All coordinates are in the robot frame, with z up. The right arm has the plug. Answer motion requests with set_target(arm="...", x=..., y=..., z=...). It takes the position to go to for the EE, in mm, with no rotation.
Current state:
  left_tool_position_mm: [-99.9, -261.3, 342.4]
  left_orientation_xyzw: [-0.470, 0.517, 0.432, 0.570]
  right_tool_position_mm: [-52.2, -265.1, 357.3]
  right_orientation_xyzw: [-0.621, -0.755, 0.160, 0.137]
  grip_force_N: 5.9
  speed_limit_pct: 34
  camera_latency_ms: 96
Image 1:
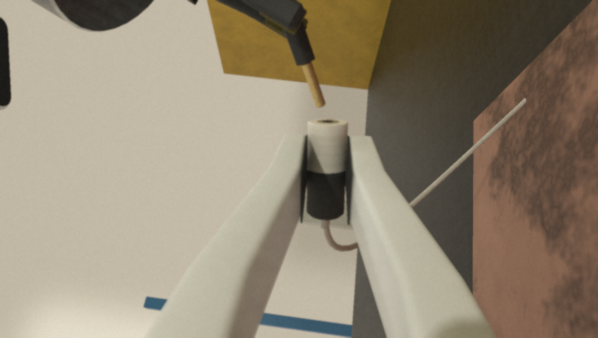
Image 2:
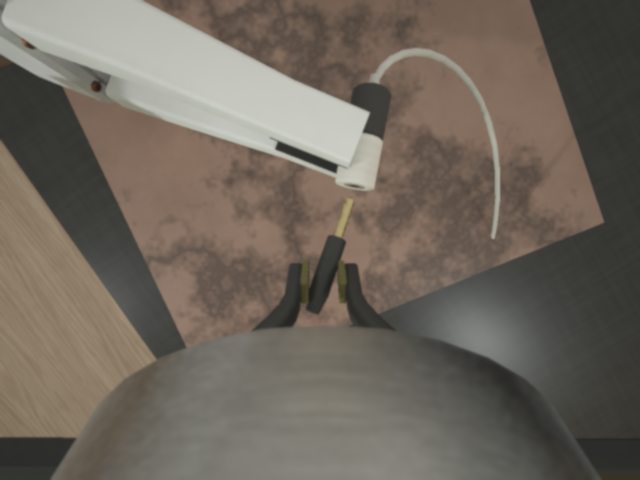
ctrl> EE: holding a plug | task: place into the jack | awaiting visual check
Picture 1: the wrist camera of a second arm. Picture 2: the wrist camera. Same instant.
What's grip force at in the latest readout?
5.9 N
